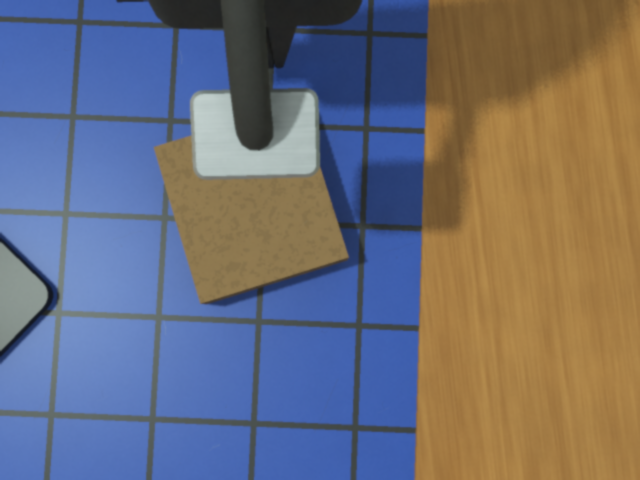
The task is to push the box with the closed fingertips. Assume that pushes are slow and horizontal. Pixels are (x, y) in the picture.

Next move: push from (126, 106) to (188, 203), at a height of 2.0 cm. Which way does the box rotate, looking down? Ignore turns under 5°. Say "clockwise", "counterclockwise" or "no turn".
counterclockwise
